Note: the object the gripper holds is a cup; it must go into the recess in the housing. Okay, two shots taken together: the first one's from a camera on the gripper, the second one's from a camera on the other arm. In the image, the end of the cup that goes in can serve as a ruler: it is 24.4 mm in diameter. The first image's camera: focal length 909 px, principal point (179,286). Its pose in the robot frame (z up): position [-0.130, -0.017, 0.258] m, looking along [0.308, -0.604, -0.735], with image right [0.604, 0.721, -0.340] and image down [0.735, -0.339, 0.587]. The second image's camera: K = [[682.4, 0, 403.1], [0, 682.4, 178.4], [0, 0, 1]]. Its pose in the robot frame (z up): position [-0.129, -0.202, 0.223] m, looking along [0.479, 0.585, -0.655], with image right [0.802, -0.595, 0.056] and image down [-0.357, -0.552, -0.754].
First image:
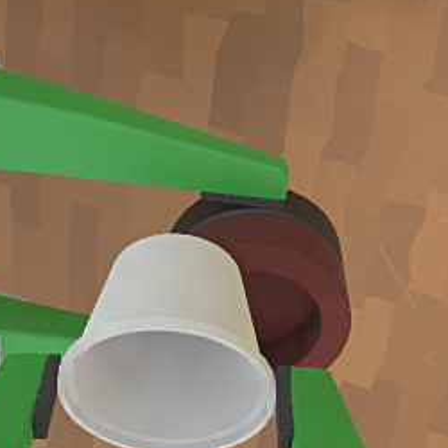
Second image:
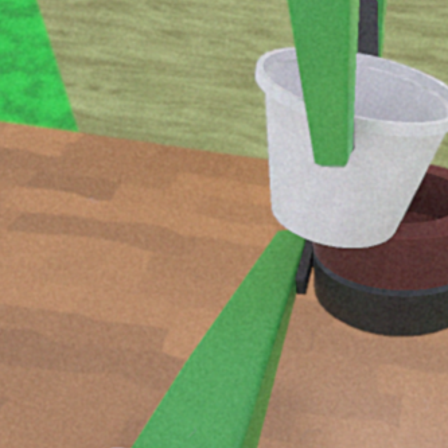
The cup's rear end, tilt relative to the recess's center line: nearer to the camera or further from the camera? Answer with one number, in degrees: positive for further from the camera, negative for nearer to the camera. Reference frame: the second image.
-2
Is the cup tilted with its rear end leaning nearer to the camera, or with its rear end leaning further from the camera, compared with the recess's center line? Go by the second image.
Nearer
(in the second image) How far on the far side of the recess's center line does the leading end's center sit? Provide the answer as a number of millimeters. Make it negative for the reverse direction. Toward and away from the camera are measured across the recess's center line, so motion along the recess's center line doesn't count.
-14
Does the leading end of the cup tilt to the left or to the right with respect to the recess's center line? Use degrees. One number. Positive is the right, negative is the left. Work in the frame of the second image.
-11
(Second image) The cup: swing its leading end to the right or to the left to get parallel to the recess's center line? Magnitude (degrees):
Right, 11 degrees
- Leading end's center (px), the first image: (176,280)
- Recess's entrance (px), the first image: (254,325)
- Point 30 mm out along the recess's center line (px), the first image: (256,436)
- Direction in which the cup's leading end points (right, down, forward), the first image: [0.06, -0.74, 0.67]
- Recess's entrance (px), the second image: (402,194)
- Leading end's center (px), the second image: (335,213)
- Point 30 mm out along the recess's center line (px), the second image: (408,56)
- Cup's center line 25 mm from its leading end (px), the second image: (360,91)
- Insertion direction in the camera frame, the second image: [-0.04, 0.91, 0.41]
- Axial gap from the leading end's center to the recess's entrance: 2 mm
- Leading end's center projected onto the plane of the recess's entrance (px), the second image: (335,224)
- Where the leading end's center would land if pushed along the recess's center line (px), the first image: (177,272)
